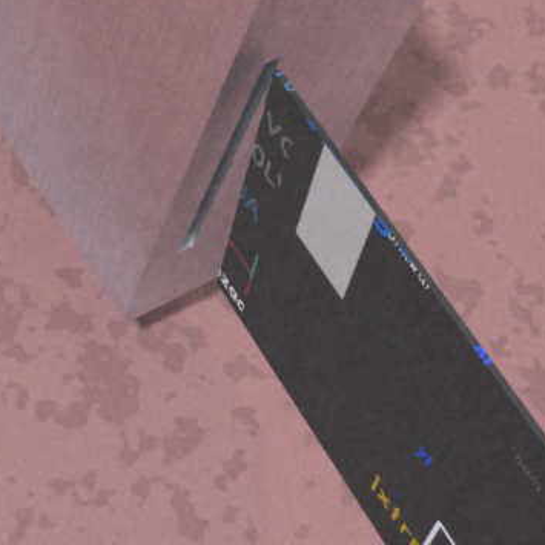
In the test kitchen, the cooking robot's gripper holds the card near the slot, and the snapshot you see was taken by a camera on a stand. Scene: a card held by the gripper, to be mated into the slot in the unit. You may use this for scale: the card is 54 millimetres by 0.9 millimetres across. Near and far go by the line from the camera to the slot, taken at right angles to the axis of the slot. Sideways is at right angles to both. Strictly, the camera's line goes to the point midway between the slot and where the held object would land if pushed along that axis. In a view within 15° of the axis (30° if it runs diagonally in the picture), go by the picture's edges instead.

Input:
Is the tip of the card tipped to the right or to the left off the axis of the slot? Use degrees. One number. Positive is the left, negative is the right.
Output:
-1

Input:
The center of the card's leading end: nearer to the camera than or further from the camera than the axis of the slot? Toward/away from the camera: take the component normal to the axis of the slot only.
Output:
nearer

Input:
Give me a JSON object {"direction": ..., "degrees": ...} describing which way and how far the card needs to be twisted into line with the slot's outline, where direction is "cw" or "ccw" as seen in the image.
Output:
{"direction": "cw", "degrees": 2}

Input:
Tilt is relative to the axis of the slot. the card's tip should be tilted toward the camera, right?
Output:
yes

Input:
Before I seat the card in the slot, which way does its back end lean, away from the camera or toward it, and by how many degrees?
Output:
Toward the camera, by 8 degrees.
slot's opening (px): (224, 164)
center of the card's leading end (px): (244, 184)
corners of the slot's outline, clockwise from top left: (264, 64), (282, 55), (192, 245), (177, 253)
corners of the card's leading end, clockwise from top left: (270, 76), (277, 74), (222, 275), (217, 277)
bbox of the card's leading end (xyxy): [217, 74, 277, 277]
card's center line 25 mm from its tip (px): (346, 334)
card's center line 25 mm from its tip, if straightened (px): (354, 337)
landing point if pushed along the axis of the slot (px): (226, 159)
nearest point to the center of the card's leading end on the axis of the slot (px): (242, 189)
